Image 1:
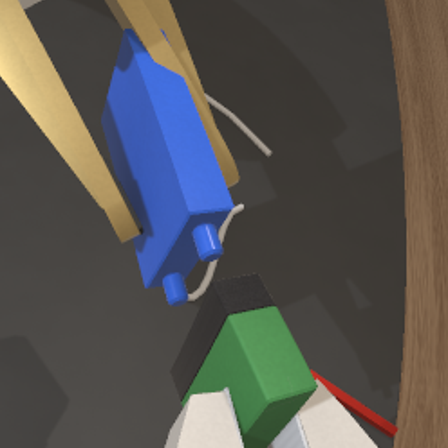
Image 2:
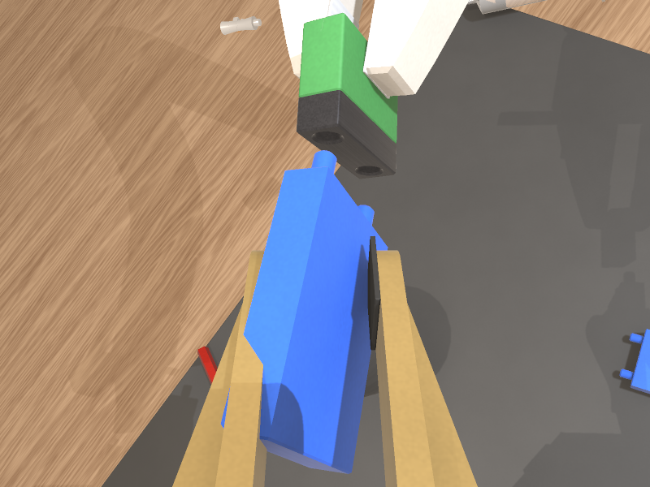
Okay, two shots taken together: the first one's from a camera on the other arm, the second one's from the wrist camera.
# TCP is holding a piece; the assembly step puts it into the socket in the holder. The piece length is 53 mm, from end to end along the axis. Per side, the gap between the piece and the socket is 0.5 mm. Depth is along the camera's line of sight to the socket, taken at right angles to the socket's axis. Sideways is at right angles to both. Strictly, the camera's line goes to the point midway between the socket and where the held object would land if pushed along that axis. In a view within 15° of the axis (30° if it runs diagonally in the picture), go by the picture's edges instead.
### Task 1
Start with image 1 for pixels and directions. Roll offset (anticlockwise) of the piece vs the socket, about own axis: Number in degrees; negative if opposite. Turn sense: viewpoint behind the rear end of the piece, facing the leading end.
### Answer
-2

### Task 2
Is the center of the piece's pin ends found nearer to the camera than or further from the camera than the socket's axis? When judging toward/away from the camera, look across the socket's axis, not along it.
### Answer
nearer

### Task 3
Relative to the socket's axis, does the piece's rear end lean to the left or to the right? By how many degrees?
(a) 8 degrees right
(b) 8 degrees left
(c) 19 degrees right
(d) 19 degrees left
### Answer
a

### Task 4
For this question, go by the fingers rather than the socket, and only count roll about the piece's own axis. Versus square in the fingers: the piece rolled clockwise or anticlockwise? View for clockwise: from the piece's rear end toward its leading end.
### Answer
anticlockwise

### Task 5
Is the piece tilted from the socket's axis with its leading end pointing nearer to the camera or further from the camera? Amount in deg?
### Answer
further, 12 degrees

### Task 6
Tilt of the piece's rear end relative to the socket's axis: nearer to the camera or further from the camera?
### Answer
nearer

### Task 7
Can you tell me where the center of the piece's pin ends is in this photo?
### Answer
[194, 282]

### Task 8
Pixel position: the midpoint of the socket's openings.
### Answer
[211, 326]

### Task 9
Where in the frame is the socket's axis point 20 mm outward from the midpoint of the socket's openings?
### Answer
[175, 248]

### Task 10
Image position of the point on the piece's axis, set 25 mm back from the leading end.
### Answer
[161, 173]

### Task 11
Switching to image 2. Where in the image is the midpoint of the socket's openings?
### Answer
[349, 155]

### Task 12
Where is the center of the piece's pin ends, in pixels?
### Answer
[346, 183]

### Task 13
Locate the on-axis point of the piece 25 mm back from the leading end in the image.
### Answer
[323, 299]

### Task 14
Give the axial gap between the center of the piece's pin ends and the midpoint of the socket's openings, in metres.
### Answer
0.0077 m

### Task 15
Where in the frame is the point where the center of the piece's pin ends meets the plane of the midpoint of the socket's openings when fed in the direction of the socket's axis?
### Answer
[348, 147]

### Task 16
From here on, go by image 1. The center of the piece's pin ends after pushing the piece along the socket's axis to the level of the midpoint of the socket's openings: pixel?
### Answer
[209, 314]

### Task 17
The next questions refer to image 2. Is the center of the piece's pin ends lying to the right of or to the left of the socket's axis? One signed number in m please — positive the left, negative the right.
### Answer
+0.0004

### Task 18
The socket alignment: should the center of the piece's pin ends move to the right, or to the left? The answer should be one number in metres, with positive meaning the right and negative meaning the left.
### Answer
+0.0004
